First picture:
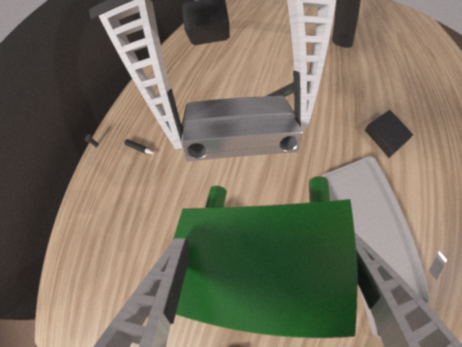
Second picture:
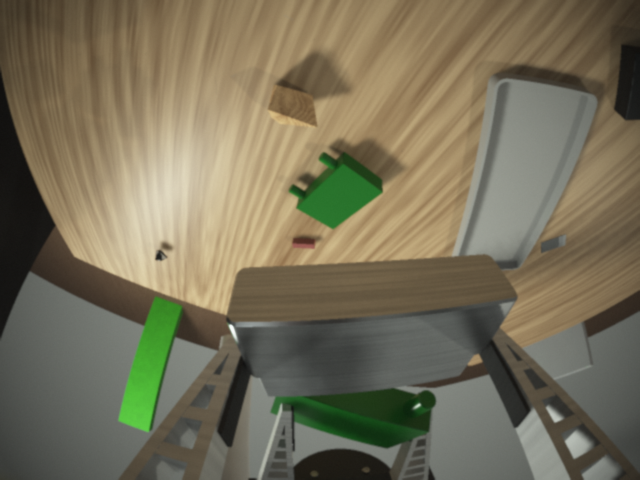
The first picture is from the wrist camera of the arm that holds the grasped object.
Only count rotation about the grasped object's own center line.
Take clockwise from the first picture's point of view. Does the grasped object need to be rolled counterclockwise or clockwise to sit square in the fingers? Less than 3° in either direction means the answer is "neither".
Clockwise
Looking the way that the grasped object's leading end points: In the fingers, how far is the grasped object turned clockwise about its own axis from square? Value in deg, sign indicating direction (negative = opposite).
-19
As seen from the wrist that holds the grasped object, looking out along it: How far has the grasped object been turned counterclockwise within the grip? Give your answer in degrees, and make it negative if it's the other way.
+19
